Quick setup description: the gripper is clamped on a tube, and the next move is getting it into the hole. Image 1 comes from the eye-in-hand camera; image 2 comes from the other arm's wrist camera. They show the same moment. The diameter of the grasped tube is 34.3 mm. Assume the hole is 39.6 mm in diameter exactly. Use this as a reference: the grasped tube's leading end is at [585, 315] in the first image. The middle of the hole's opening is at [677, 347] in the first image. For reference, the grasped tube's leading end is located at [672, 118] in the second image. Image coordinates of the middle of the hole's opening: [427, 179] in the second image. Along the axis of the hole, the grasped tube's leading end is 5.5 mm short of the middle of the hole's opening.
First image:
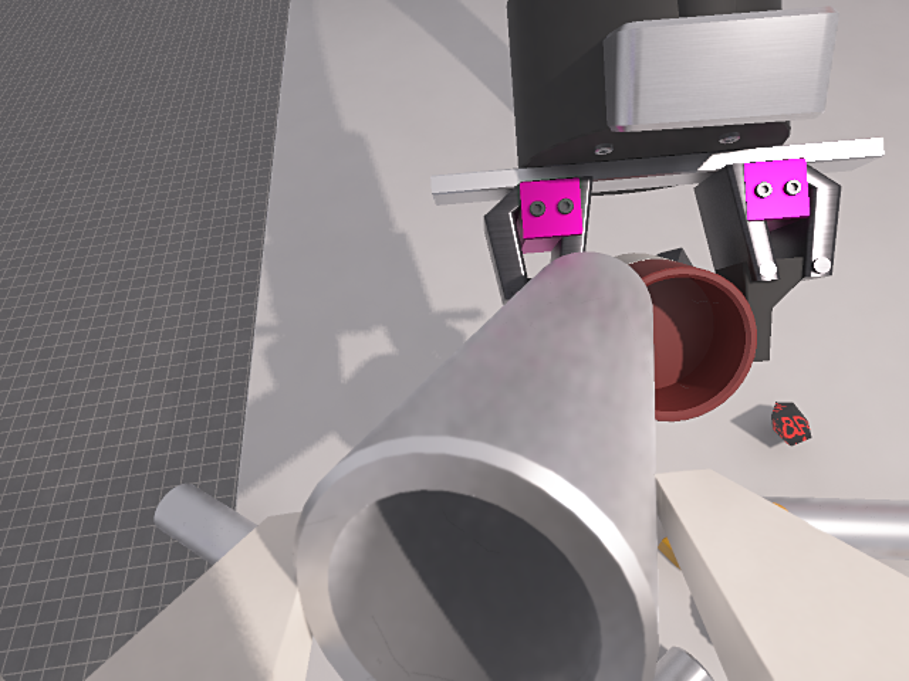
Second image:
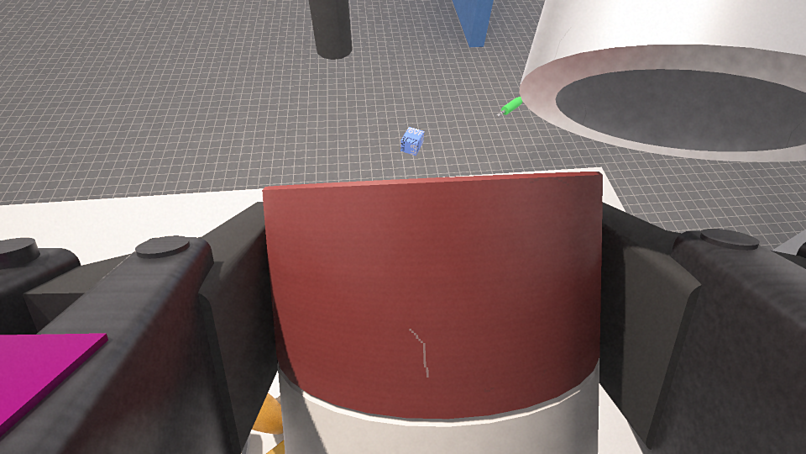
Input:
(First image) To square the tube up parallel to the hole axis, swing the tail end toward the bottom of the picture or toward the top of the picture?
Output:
Up
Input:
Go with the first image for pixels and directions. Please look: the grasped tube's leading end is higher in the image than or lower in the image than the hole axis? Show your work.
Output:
Tip at [585, 315], hole at [677, 347]
Gap along the axis ≈ 5.5 mm
Pushed straight in, it lands at [581, 311]
Its miss has a component of 36.0 px toward the top of the picture
Scale that way ≈ 3.48 px/mm
Offset = 36.0 / 3.48 = 10.3 mm
=> Higher
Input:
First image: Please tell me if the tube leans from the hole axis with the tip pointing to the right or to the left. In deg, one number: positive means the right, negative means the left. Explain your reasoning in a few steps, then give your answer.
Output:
Tip at [585, 315]
50 mm back along its center line: [558, 377]
If it were straight, that would be at [645, 368]
The difference has a component of 82.8 px to the left
At about 5.33 px/mm, that's 82.8 / 5.33 = 15.5 mm
Its tail end leans asin(15.5 / 50) = 18° that way, so its tip points to the right
=> 18
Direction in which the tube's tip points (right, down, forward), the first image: [0.31, -0.28, 0.91]
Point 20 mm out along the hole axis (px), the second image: [421, 34]
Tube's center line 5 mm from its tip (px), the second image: [687, 73]
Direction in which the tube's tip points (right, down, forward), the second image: [-0.27, 0.96, 0.09]
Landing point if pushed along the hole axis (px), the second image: [670, 168]
